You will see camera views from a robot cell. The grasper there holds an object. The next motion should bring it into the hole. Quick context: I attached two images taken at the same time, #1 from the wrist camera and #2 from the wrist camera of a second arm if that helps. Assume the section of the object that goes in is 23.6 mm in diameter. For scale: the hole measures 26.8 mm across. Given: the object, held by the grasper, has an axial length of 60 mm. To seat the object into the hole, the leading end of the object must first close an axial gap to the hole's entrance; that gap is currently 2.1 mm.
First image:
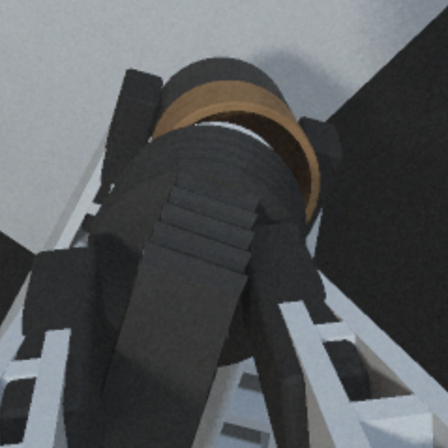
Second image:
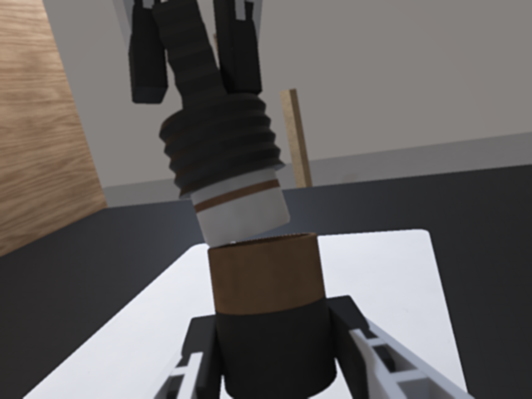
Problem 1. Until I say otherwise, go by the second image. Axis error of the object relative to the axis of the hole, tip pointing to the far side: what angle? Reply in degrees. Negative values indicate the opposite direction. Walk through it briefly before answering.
If it were straight, the object would be seen about 88° from end-on
It's seen about 87° from end-on
Its back end leans 88 - 87 = 1° to the near side, so its tip points to the far side
So: +1
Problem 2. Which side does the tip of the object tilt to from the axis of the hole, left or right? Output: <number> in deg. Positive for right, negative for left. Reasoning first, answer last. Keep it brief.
Tip at (249, 234)
50 mm back along its center line: (193, 58)
If it were straight, that would be at (225, 54)
The difference has a component of 32.0 px left
At about 3.66 px/mm, that's 32.0 / 3.66 = 8.7 mm
Its back end leans asin(8.7 / 50) = 10° that way, so its tip points right
So: +10
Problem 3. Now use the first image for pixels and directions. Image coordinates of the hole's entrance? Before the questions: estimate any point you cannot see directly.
(235, 185)
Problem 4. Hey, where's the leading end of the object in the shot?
(218, 186)
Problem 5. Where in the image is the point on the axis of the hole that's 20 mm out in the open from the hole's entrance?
(246, 232)
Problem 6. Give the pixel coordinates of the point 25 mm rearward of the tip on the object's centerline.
(200, 245)
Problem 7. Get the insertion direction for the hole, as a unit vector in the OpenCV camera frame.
[-0.02, -0.18, 0.98]
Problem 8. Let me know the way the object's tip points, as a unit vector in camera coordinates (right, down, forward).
[0.16, -0.15, 0.98]
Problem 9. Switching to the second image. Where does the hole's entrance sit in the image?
(262, 240)
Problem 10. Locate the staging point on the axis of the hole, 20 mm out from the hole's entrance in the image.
(252, 167)
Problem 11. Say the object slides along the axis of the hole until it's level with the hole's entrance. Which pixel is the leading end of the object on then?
(250, 242)
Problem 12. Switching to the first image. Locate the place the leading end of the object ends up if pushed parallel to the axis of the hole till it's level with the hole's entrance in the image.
(217, 182)
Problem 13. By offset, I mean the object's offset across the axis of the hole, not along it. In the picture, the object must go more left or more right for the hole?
More right
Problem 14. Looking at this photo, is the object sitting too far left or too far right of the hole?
It's sitting too far left.
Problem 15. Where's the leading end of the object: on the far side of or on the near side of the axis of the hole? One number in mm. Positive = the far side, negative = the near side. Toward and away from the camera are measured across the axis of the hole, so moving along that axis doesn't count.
-1.2
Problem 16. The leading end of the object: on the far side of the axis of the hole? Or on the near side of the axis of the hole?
Near side
